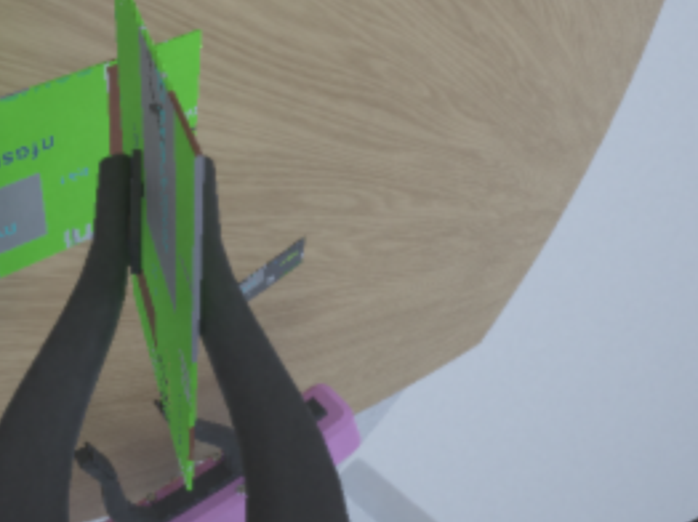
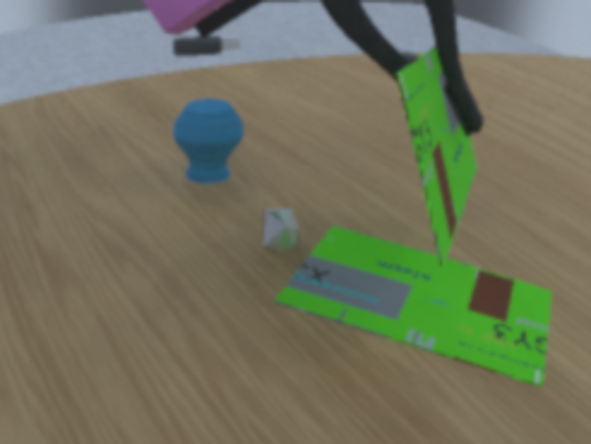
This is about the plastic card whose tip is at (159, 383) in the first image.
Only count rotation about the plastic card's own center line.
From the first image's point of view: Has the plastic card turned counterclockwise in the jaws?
yes
